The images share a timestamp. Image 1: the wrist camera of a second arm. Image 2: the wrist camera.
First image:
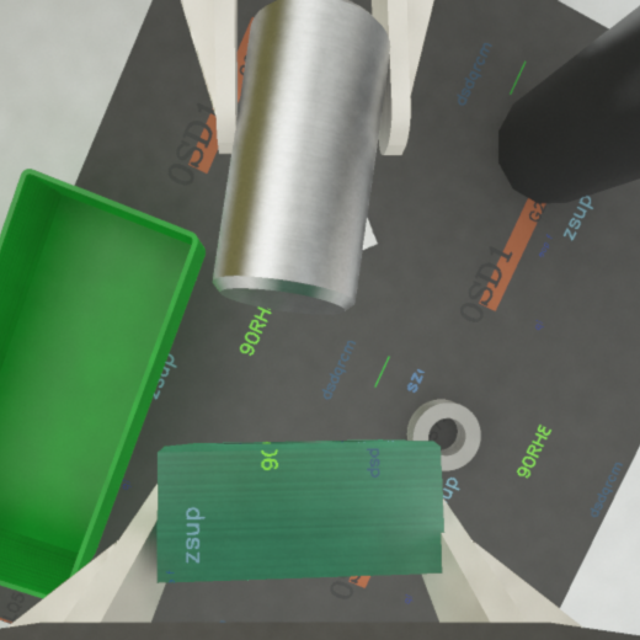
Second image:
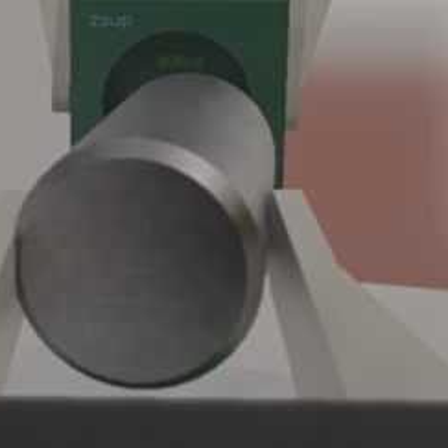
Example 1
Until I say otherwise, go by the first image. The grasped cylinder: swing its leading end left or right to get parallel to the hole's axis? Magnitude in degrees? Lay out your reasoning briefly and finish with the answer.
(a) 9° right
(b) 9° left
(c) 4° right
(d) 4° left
Leading end at (282, 302)
50 mm back along its center line: (314, 83)
If it were straight, that would be at (279, 90)
The difference has a component of 35.1 px right
At about 4.39 px/mm, that's 35.1 / 4.39 = 8.0 mm
Its tail end leans asin(8.0 / 50) = 9° that way, so its leading end points left
=> a
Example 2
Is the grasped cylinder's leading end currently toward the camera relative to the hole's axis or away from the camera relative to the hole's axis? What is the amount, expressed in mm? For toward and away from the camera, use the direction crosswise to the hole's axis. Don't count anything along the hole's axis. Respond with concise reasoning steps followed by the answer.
The first image: leading end at (282, 302), hole at (294, 442)
The second image: leading end at (190, 154), hole at (176, 104)
Let g be the gap along the axis, d the offset away from the first image's camera, and s the offset to the right in the first image
s ≈ -2.0 mm
In the first image it looks 30.8 mm out along the axis: 1.0 g + 0.01 d = 30.8
In the second image it looks 9.6 mm out along the axis: 0.26 g + 0.96 d - 0.15 s = 9.6
Solving: g = 30.8 mm, d = 1.3 mm
=> Away, 1.3 mm
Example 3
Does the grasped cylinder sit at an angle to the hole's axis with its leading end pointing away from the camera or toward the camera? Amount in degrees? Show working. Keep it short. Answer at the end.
If it were straight, the grasped cylinder would be seen about 103° from end-on
It's seen about 99° from end-on
Its tail end leans 103 - 99 = 4° toward the camera, so its leading end points away from the camera
=> Away, 4°
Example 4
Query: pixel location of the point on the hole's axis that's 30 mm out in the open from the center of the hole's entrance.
(292, 304)
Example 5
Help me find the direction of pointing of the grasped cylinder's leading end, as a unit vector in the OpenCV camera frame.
[-0.14, 0.99, -0.04]
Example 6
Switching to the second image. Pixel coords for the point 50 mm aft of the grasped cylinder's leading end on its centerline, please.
(147, 241)
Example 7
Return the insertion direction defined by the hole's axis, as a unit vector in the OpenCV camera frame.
[0.00, -0.16, 0.99]
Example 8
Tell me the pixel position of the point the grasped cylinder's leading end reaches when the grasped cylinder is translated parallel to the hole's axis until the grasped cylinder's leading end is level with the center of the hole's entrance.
(185, 111)
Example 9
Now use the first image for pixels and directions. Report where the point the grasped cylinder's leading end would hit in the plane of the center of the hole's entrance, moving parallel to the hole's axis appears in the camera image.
(285, 442)
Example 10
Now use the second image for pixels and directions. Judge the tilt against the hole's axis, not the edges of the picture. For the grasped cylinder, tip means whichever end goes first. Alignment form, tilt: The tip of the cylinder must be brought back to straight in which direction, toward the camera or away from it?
The tip must be brought back 6° toward the camera.
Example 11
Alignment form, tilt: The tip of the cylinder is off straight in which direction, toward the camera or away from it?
The tip is off straight by 6° away from the camera.
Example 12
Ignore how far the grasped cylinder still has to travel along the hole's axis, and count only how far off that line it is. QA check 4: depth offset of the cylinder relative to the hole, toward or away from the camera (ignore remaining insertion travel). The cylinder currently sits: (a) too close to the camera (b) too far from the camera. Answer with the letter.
b
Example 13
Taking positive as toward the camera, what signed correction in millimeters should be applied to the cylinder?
+1.9 mm
